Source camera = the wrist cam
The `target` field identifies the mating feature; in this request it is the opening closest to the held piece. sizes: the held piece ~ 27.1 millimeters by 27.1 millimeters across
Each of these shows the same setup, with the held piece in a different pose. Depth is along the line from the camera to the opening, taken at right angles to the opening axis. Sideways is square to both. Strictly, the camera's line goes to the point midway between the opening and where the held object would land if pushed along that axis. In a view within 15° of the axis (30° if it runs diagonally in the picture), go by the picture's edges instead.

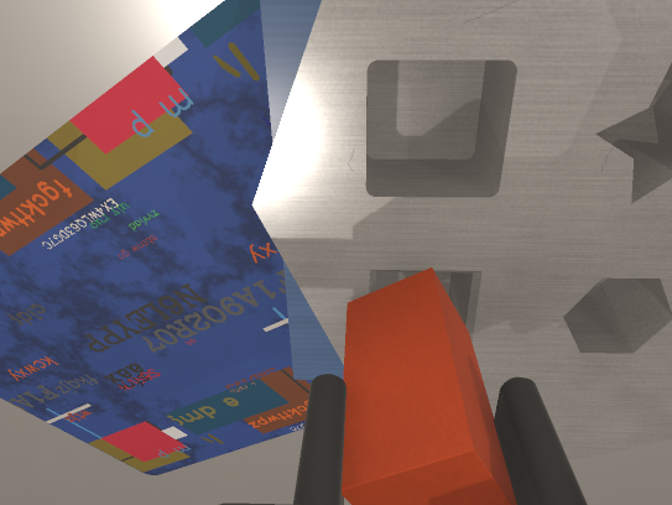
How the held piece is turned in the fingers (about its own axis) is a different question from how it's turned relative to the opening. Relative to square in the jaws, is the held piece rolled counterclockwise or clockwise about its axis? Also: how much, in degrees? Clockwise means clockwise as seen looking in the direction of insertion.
counterclockwise, 29 degrees
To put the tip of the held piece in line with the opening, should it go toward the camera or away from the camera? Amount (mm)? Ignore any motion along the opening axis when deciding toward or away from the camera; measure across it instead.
away, 1.0 mm

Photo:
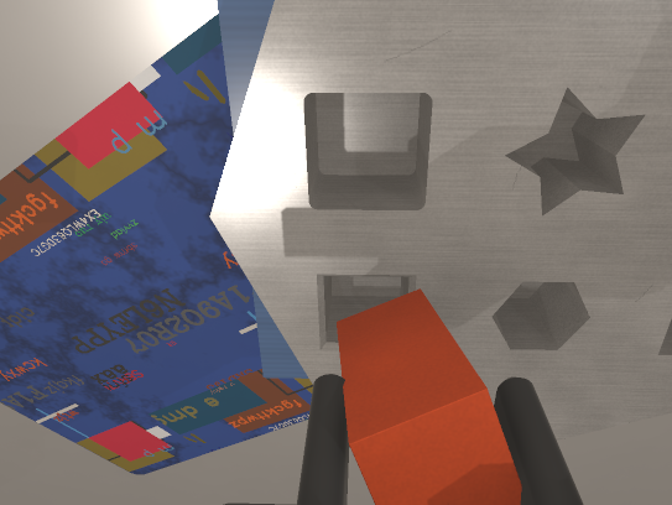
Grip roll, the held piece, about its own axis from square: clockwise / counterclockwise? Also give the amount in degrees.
counterclockwise, 21 degrees
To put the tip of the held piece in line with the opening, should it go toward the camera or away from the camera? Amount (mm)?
away, 0.2 mm

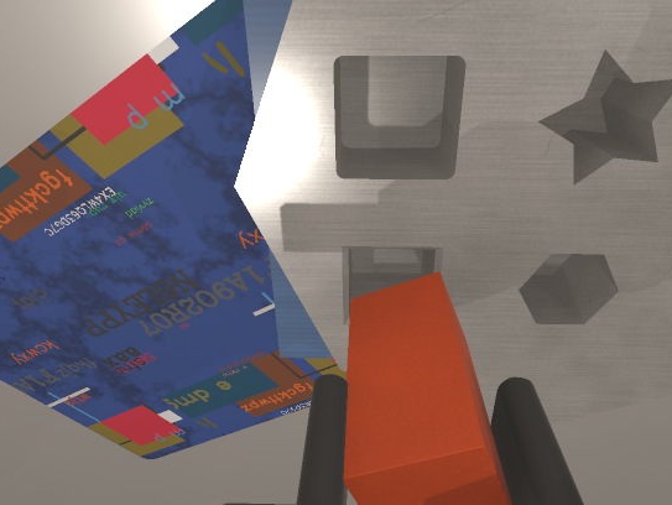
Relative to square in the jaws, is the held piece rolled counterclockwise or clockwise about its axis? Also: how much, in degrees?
counterclockwise, 22 degrees
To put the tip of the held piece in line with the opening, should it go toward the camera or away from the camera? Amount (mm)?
toward, 0.6 mm

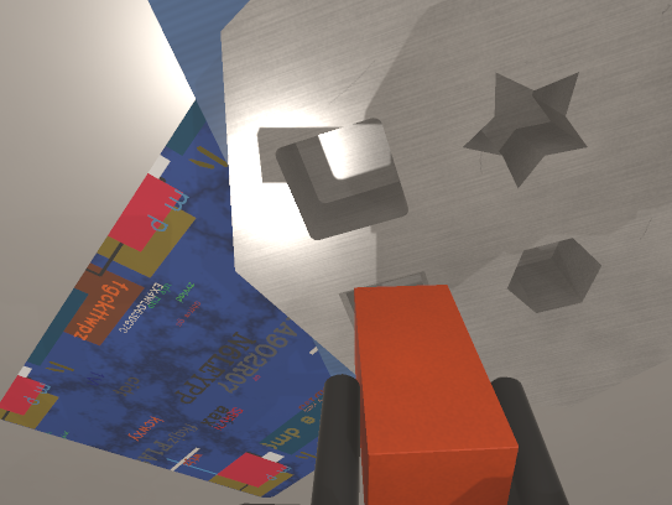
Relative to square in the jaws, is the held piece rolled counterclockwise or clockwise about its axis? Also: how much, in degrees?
0 degrees
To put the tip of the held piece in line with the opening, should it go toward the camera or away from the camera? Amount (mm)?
away, 18.1 mm

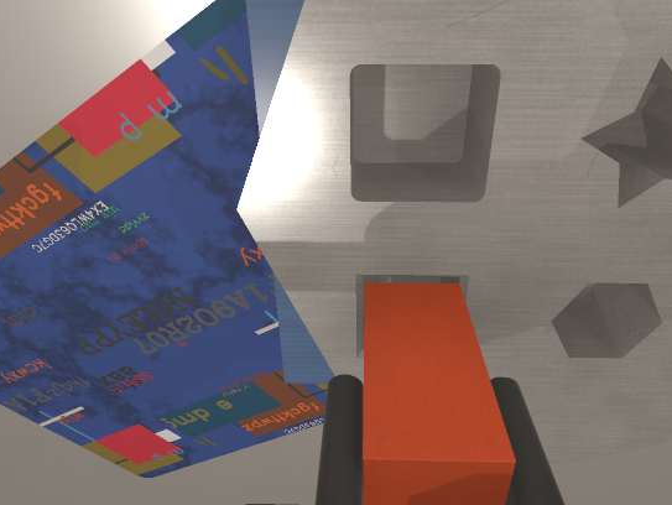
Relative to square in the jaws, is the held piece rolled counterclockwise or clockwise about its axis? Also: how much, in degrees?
0 degrees
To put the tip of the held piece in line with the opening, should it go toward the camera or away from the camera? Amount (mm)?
0.0 mm

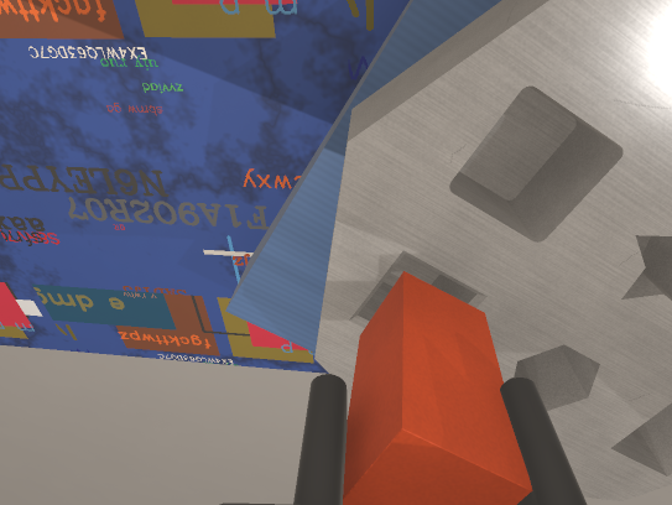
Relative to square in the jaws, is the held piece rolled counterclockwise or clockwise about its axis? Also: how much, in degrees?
clockwise, 28 degrees
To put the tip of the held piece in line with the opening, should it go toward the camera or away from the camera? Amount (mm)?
away, 2.3 mm

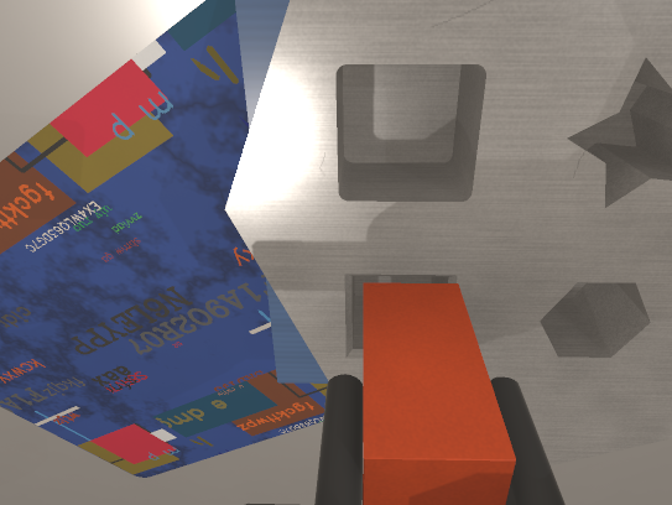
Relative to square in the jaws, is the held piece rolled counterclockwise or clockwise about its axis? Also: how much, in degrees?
0 degrees
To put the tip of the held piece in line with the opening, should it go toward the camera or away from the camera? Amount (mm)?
toward, 0.5 mm

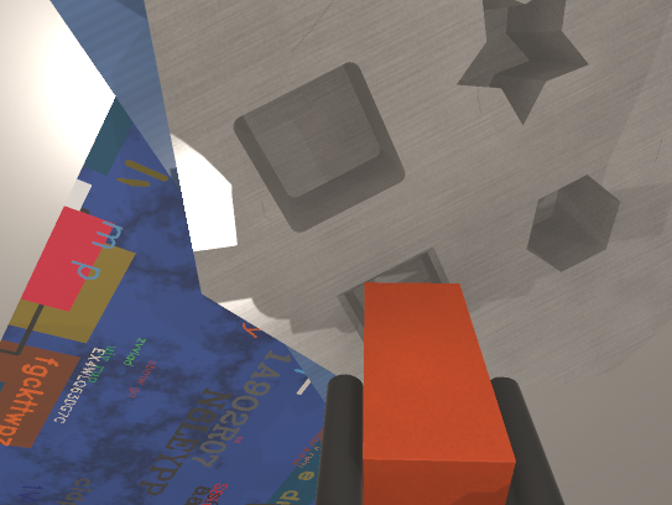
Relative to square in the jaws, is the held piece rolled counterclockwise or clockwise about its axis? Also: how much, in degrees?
0 degrees
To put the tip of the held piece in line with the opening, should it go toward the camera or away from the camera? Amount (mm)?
toward, 0.4 mm
